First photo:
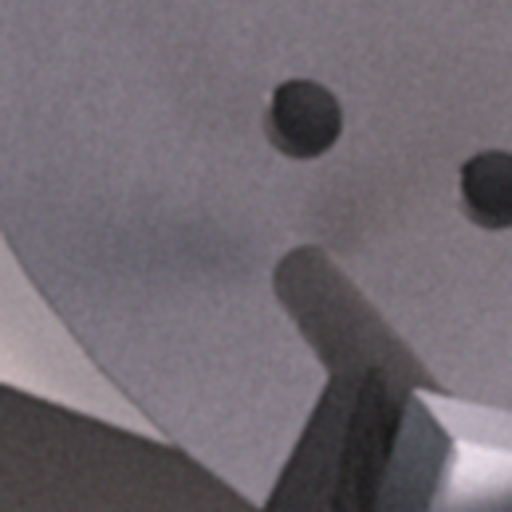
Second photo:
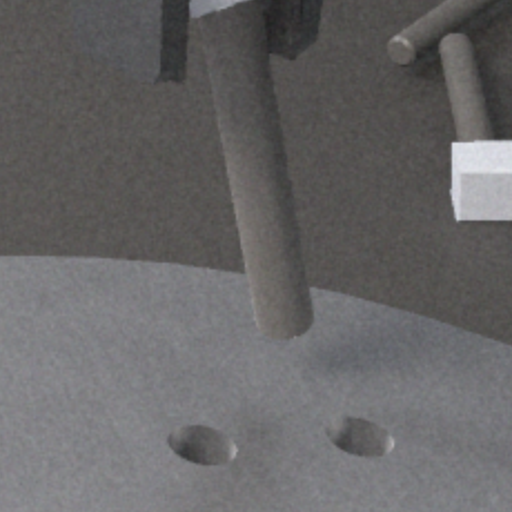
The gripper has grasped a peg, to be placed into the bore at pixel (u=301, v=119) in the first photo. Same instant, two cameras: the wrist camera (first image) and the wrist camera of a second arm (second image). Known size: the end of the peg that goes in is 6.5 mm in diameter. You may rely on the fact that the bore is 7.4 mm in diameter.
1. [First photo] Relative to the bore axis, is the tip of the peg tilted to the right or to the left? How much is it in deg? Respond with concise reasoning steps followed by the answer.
Tip at (306, 278)
50 mm back along its center line: (473, 495)
If it were straight, that would be at (189, 481)
The difference has a component of 275.3 px to the right
At about 15.24 px/mm, that's 275.3 / 15.24 = 18.1 mm
Its rear end leans asin(18.1 / 50) = 21° that way, so its tip points to the left
So: Left, 21°
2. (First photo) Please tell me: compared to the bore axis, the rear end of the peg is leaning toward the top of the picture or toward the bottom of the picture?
Down
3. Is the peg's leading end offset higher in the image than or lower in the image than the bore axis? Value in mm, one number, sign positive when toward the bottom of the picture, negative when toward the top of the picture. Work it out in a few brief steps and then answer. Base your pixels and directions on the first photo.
Tip at (306, 278), bore at (301, 119)
Gap along the axis ≈ 7.4 mm
Pushed straight in, it lands at (318, 256)
Its miss has a component of 137.5 px toward the bottom of the picture
Scale that way ≈ 10.89 px/mm
Offset = 137.5 / 10.89 = 12.6 mm
So: 12.6
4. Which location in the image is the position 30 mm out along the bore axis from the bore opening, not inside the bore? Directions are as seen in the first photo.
(239, 194)
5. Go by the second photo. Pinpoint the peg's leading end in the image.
(285, 323)
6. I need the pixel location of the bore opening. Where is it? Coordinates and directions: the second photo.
(359, 437)
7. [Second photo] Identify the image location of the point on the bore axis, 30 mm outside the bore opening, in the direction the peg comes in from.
(412, 195)
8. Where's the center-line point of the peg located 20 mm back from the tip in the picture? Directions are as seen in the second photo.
(260, 185)
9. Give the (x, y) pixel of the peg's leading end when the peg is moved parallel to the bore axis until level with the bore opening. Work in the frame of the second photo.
(274, 379)
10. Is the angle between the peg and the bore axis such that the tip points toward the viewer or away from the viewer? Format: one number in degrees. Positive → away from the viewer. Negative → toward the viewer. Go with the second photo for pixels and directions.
15
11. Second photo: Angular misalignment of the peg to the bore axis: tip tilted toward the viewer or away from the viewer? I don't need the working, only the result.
Away
